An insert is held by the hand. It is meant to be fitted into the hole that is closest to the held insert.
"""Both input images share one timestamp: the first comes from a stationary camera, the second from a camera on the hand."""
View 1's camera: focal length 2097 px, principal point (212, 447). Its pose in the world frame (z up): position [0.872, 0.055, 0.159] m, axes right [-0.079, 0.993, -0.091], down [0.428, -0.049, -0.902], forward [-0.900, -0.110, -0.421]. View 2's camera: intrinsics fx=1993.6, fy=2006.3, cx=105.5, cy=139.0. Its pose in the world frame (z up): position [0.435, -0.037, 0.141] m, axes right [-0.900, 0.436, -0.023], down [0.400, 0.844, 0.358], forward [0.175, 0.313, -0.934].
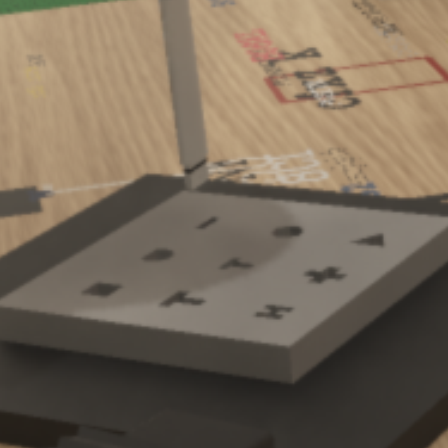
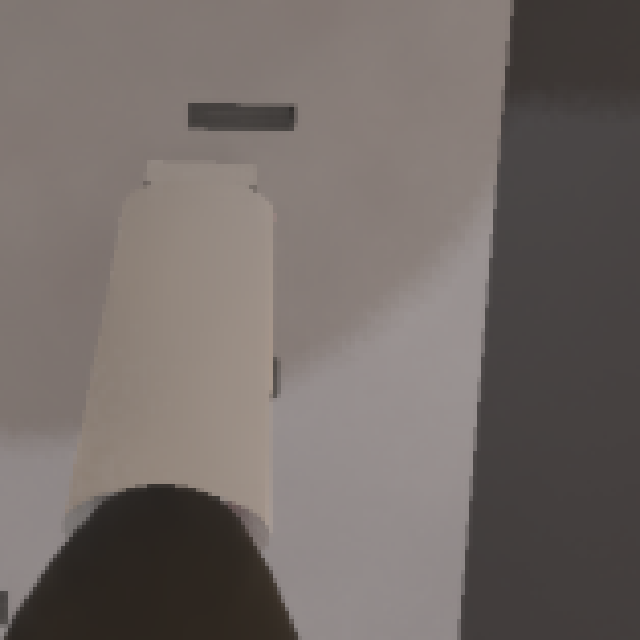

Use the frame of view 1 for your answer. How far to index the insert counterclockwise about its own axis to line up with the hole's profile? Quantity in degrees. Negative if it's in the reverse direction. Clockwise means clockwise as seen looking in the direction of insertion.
0

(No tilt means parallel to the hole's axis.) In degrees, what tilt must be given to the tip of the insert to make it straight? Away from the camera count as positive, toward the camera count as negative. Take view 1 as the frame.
-3°

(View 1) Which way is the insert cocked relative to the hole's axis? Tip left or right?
Right

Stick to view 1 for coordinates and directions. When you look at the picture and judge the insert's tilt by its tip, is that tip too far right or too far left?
The tip is too far right.

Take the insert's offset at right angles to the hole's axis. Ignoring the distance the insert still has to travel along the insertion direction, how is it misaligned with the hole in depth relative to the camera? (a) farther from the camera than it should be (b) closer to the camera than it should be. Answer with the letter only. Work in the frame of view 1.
b

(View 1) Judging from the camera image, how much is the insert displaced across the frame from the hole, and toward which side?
1.3 mm toward the left
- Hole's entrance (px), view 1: (207, 223)
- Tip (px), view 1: (197, 184)
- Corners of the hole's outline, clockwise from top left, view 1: (195, 228), (212, 217), (220, 218), (203, 229)
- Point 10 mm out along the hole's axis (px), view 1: (203, 178)
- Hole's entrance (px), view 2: (241, 117)
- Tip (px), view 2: (202, 173)
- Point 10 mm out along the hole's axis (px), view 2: (247, 172)
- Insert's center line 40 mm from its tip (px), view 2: (167, 514)
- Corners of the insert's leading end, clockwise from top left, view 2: (147, 159), (257, 164), (256, 188), (147, 183)
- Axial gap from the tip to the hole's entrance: 9.7 mm
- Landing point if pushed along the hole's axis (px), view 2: (199, 120)
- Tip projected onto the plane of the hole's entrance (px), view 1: (202, 227)
